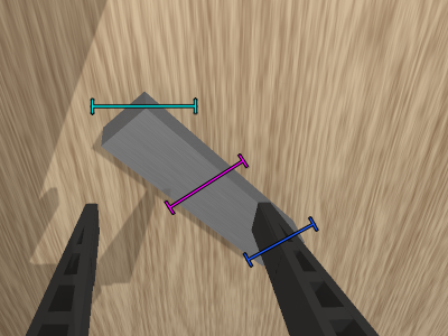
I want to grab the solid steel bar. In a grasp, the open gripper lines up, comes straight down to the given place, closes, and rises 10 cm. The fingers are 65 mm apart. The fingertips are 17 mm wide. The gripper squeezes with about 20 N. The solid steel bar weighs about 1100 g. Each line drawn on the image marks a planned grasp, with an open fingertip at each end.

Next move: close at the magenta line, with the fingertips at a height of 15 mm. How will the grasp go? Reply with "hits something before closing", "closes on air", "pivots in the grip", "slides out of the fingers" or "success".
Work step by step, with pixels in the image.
Open fingertips: (169, 207) and (243, 160)
Way in: clear.
The fingers overlap it by 6 mm from their tips.
Width at the pads: 40 mm
Once gripped, the pads press on it head-on.
Weight: about 1100 g
Center of mass: (210, 188), 10 mm horizontally from the middle of where it's gripped
The pads can hold that.
Answer: success
